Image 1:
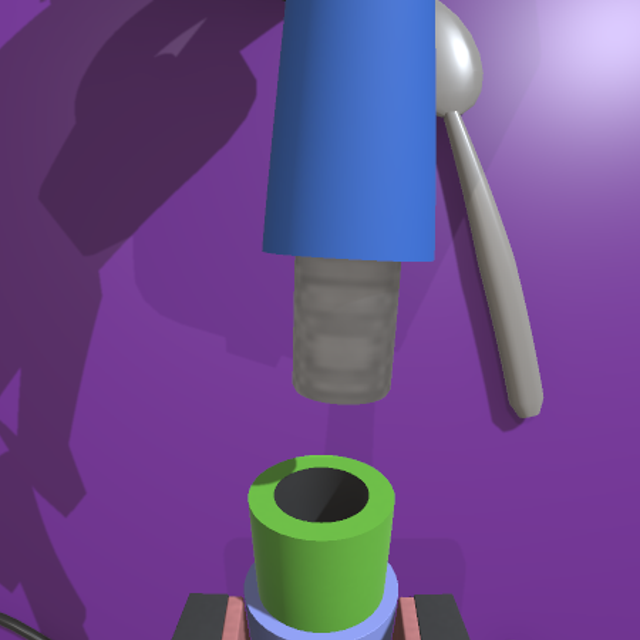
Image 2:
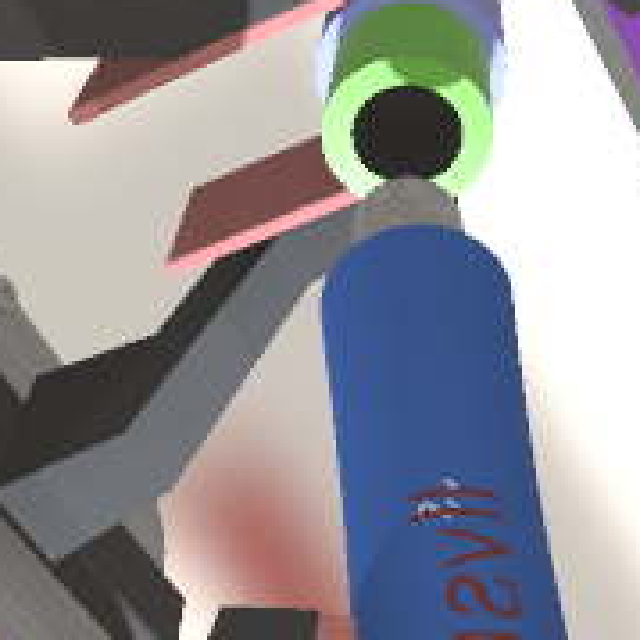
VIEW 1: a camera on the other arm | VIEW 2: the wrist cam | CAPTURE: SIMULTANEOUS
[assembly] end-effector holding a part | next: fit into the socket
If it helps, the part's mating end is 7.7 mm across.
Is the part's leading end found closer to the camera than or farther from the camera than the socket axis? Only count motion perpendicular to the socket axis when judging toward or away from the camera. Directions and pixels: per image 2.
farther

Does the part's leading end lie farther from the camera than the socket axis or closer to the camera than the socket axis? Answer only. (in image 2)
farther

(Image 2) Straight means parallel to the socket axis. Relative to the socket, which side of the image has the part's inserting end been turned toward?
Left

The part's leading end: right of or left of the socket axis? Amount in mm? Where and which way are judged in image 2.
0.3 mm right

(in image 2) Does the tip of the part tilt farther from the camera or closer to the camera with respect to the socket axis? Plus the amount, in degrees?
1 degree farther
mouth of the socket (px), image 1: x=321, y=493
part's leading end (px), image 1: x=341, y=387
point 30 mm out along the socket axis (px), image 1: x=323, y=133
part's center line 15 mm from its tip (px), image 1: x=351, y=195
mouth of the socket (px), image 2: x=407, y=135
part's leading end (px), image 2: x=406, y=222
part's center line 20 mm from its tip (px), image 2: x=427, y=398
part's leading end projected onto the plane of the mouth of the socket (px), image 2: x=410, y=153
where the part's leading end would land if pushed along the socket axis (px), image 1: x=338, y=495
